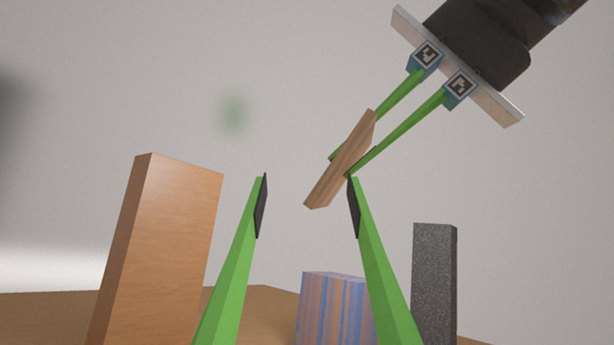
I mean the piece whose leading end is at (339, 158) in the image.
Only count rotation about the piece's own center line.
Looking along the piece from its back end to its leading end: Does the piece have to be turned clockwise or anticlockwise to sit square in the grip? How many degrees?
anticlockwise, 14 degrees

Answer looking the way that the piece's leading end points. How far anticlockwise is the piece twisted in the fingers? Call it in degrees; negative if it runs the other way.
-14

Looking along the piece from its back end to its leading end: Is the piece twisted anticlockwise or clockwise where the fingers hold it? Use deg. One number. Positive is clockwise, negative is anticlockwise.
14
